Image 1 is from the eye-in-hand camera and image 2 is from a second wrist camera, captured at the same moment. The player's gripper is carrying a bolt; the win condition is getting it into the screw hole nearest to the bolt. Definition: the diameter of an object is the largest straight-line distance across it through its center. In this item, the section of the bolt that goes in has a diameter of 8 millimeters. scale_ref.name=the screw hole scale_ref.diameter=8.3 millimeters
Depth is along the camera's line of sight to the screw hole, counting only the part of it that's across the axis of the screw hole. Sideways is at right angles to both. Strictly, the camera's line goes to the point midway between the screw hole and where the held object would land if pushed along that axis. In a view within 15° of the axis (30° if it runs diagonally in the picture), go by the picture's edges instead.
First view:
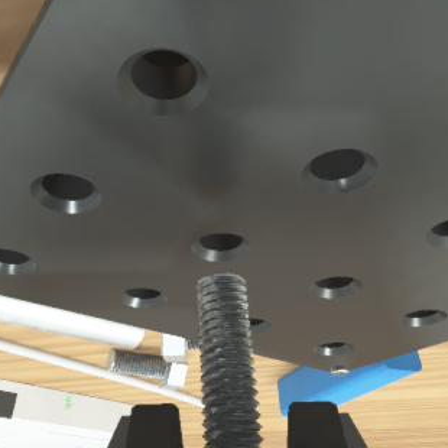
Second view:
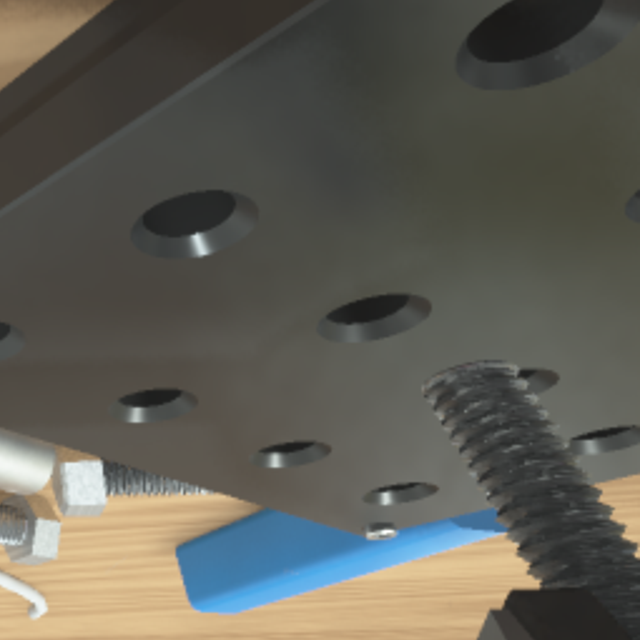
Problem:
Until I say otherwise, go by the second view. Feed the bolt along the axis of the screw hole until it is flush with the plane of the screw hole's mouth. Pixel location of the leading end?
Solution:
(409, 278)
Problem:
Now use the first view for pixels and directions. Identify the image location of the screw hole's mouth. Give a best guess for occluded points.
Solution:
(221, 248)
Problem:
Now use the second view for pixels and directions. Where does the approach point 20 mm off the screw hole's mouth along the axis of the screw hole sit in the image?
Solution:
(480, 523)
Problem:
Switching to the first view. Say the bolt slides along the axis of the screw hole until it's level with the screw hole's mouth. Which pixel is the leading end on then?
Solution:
(219, 224)
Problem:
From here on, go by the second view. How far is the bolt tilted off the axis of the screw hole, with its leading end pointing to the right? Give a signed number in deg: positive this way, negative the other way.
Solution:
-2
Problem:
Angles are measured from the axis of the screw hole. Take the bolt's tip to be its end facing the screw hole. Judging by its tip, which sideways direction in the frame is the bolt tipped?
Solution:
Left
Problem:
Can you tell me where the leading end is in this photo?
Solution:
(467, 377)
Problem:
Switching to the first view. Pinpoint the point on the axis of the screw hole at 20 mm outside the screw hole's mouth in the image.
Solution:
(225, 365)
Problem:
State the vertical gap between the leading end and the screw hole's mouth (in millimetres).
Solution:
10 mm
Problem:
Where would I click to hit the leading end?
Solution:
(221, 281)
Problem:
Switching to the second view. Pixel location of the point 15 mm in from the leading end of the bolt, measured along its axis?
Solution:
(584, 564)
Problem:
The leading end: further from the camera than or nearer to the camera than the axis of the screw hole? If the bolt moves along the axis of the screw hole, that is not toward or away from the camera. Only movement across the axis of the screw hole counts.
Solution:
nearer
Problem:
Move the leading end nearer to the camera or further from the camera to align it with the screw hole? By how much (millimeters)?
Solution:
further, 7 mm
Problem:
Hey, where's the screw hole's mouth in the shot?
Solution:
(373, 319)
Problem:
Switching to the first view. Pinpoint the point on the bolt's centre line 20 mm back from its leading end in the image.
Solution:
(232, 434)
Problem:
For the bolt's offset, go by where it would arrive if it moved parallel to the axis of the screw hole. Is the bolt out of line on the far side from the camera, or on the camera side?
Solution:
On the camera side, 9 mm.
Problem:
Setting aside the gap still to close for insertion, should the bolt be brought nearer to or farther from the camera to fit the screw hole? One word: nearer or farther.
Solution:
farther
